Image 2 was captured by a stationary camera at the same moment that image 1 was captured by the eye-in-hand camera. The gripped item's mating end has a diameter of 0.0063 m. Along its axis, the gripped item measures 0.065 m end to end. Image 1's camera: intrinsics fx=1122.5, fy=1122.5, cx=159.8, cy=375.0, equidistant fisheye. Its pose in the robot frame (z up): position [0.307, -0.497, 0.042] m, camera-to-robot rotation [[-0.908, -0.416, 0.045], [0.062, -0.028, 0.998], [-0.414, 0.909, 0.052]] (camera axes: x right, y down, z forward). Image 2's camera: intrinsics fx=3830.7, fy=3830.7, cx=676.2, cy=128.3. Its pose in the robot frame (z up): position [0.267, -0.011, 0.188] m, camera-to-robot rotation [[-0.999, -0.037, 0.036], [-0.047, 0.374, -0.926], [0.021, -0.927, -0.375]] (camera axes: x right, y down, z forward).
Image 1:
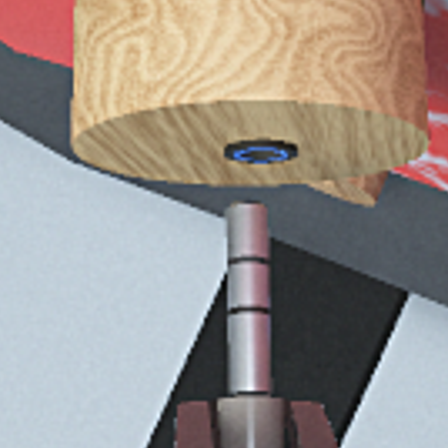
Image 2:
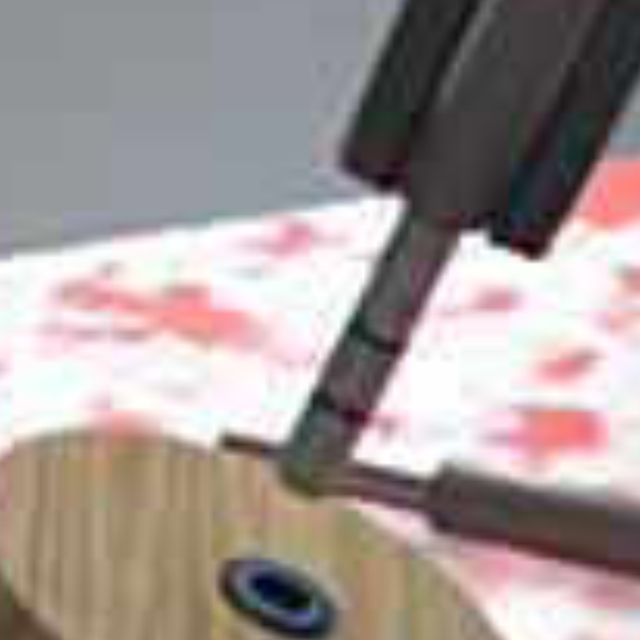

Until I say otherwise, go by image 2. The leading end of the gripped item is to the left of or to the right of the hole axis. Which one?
Left
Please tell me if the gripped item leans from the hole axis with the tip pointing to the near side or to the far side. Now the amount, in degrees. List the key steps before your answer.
If it were straight, the gripped item would be seen about 66° from end-on
It's seen about 71° from end-on
Its tail end leans 71 - 66 = 5° to the far side, so its tip points to the near side
=> Near side, 5°
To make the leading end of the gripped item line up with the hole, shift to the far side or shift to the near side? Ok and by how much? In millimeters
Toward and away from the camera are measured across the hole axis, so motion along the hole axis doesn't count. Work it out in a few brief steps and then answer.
Image 2: tip at (298, 489), hole at (280, 593)
Image 1: tip at (246, 203), hole at (261, 155)
Let g be the gap along the axis, d the offset away from image 2's camera, and s the offset to the right in image 2
s ≈ -2.8 mm
In image 2 it looks 9.3 mm out along the axis: 0.9 g + 0.44 d = 9.3
In image 1 it looks 7.4 mm out along the axis: 0.97 g - 0.23 d + 0.03 s = 7.4
Solving: g = 8.6 mm, d = 3.6 mm
=> Near side, 3.6 mm
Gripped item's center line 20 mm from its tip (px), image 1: (249, 333)
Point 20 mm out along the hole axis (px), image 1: (262, 281)
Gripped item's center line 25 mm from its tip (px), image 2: (415, 256)
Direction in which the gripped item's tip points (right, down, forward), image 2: [-0.45, 0.87, 0.19]
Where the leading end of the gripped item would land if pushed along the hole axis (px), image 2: (261, 564)
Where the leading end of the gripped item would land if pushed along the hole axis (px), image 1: (246, 149)
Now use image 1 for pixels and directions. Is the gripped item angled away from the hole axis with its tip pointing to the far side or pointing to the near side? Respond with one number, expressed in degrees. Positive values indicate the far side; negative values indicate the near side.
6
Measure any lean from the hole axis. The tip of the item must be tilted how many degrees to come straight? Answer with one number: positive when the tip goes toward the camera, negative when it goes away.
+6°
